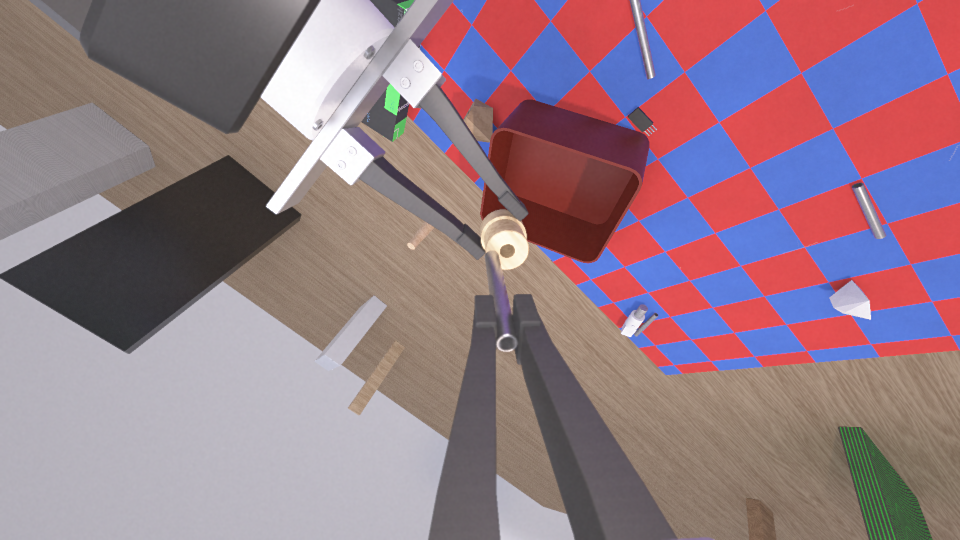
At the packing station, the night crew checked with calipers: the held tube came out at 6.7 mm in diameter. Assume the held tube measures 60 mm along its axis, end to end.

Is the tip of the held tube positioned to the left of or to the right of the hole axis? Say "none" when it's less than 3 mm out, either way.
left
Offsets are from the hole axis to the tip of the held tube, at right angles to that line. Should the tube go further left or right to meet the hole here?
right
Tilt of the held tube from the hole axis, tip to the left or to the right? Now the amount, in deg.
0°
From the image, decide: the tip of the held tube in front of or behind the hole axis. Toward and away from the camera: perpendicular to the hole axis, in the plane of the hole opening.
behind
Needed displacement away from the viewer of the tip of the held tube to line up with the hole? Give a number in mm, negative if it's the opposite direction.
-1
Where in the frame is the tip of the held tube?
(491, 256)
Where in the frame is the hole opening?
(507, 251)
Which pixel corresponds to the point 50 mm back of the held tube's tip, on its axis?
(503, 323)
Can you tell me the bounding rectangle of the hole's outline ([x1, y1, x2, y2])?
[499, 243, 515, 257]
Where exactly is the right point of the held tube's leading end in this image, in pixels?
(498, 255)
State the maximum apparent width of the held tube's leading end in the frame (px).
14 px
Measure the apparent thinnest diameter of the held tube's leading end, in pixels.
13 px
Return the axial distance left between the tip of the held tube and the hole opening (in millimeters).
0 mm
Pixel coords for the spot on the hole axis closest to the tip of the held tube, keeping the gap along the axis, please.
(507, 251)
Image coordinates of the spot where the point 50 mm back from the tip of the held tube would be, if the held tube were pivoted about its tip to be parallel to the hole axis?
(503, 323)
